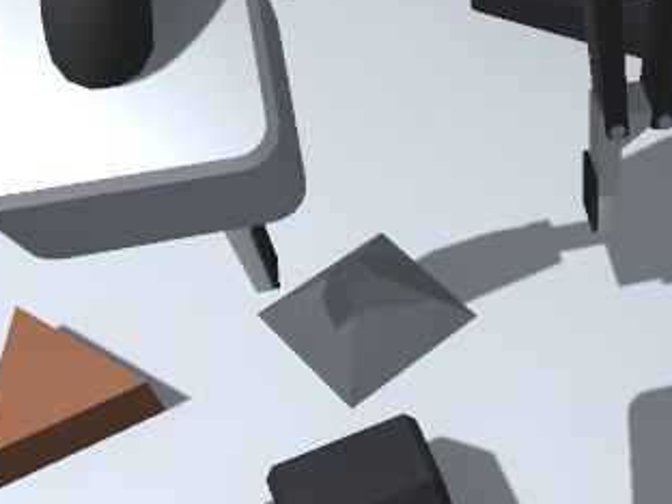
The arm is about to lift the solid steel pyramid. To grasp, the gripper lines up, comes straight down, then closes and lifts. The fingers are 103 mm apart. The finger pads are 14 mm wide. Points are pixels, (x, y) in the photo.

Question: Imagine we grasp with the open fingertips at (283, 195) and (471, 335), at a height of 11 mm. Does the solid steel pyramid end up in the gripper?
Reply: No
